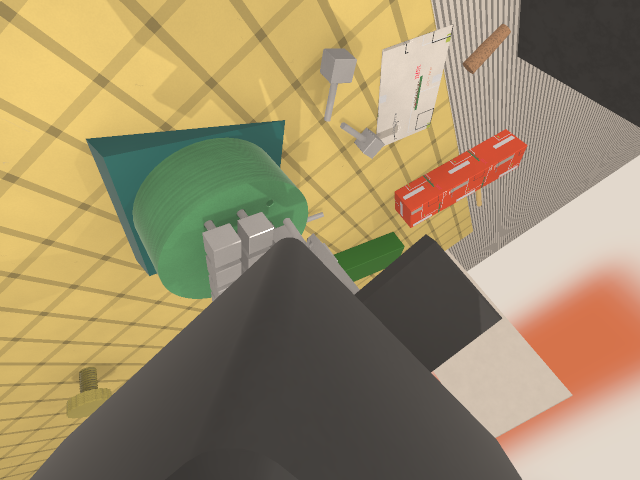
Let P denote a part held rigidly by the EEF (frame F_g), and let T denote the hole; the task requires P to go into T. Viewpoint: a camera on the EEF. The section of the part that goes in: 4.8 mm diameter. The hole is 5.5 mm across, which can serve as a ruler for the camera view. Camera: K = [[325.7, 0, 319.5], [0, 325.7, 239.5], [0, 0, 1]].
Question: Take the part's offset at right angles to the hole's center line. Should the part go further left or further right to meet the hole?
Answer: left
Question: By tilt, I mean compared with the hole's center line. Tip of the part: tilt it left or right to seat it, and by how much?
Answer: Left by 4°
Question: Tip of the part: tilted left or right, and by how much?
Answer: Right by 4°
